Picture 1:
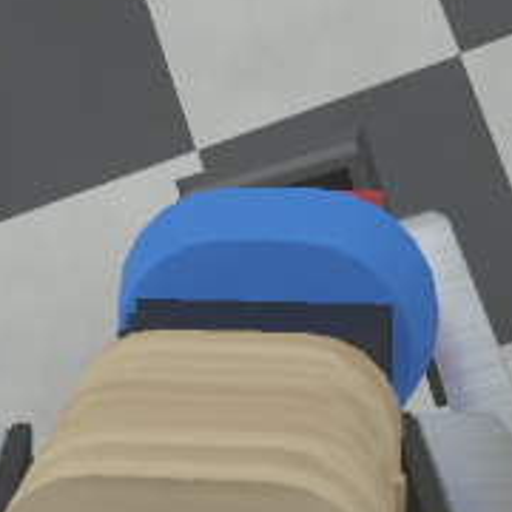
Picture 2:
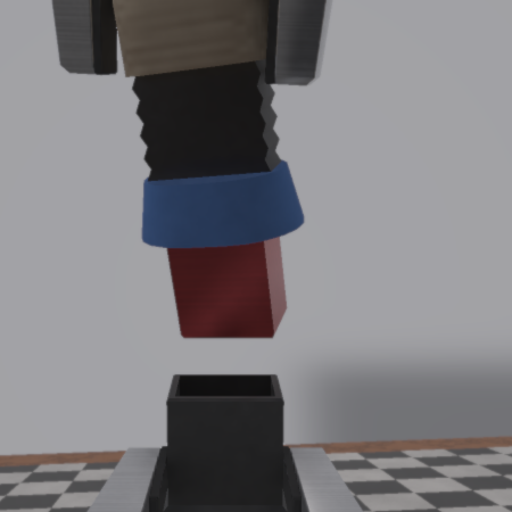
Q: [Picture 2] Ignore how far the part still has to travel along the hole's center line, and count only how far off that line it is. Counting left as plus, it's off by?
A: -1.9 mm
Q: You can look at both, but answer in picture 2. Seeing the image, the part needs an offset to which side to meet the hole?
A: The left
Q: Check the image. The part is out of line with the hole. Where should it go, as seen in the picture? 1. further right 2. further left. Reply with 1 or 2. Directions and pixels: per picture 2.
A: 2
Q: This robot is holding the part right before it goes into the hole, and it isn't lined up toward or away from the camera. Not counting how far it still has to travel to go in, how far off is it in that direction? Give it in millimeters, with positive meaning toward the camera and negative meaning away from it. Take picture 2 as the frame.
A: -0.8 mm
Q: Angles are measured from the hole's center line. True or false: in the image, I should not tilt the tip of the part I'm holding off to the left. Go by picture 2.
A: False
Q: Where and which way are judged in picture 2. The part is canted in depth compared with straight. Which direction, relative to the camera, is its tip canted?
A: Away from the camera
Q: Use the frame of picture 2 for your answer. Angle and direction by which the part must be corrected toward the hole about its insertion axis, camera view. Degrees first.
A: 16° counterclockwise
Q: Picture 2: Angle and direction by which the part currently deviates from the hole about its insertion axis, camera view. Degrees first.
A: 16° clockwise
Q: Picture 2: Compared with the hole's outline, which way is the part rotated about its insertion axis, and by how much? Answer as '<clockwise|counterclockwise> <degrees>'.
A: clockwise 16
